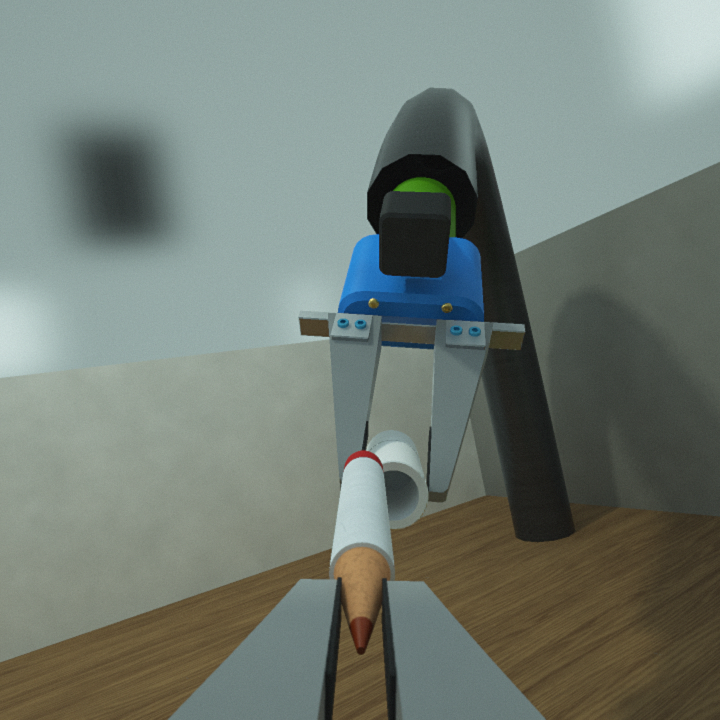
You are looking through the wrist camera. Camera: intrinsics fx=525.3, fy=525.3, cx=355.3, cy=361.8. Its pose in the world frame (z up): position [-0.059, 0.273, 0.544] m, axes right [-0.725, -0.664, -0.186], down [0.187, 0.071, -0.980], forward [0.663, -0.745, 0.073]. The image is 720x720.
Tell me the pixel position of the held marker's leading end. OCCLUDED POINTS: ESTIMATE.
[363, 468]

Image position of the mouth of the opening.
[393, 495]

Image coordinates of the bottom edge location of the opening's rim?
[393, 520]

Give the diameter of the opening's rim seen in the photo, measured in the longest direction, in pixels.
51 px

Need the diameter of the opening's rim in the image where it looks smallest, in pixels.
50 px

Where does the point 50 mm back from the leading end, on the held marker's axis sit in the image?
[362, 530]

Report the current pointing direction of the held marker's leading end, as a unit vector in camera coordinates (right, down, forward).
[0.02, -0.08, 1.00]

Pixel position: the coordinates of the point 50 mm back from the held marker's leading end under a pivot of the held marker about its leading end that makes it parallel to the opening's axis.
[354, 520]

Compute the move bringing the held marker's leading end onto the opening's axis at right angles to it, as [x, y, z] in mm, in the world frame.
[-5.2, -5.6, -12.4]

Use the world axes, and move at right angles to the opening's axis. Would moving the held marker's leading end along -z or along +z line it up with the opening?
-z

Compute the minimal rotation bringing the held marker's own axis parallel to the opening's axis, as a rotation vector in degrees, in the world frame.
[2, 2, -2]

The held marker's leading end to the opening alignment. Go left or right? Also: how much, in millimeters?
right, 9.8 mm

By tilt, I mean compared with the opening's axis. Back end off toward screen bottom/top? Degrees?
Toward screen bottom, 2.6°

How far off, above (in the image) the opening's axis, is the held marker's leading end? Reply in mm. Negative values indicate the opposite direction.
10.7

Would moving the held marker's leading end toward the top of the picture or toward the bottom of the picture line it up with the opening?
down

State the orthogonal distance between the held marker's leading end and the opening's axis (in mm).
14.5 mm
